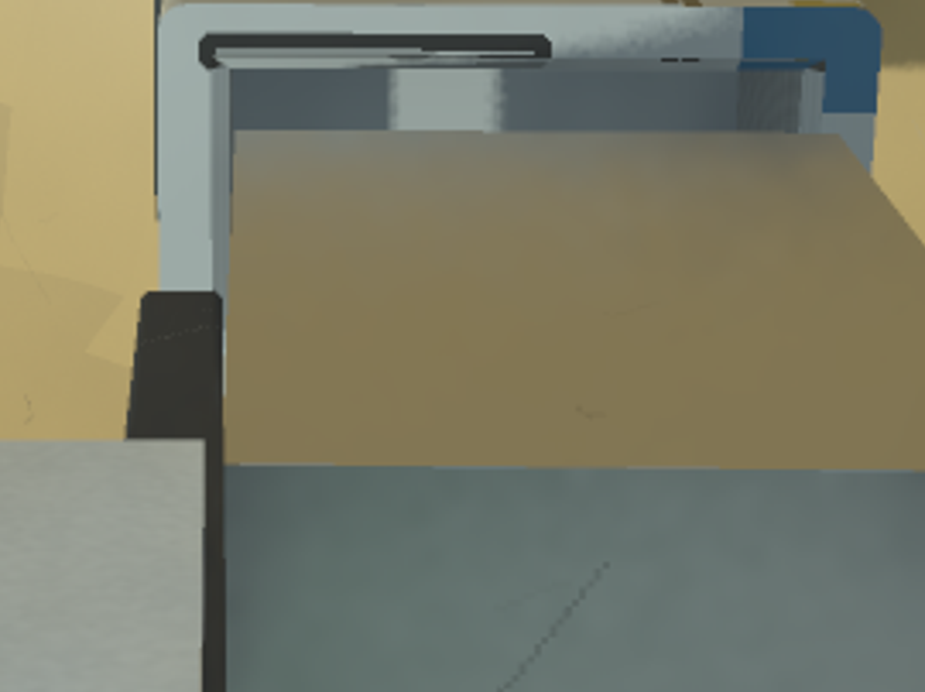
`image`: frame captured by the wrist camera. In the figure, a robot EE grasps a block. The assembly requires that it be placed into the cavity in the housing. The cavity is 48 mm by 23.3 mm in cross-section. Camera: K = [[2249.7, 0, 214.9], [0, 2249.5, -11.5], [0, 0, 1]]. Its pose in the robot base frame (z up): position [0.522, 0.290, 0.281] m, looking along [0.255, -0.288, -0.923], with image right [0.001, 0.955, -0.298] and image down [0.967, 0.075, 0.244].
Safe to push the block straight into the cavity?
Yes. It's lined up and straight, so guide it straight in.
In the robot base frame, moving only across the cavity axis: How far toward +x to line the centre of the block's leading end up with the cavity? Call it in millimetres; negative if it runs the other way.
-0.3
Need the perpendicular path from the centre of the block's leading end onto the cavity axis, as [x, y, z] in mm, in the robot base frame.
[-0.3, -0.1, 0.0]
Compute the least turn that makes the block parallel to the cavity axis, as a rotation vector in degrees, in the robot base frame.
[0, 0, 0]
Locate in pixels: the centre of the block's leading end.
[530, 264]
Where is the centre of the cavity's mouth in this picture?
[512, 206]
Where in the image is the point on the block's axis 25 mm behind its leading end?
[571, 400]
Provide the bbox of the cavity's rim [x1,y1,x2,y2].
[228, 72, 806, 335]
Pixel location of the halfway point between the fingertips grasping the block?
[573, 423]
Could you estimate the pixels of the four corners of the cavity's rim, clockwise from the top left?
[228, 72], [806, 75], [789, 335], [228, 331]
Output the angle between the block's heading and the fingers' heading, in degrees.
7
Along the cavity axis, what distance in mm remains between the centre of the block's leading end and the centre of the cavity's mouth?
12.3 mm
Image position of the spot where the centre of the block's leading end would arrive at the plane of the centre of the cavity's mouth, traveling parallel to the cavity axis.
[514, 209]
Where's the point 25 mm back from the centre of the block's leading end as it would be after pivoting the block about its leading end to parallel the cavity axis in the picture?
[571, 400]
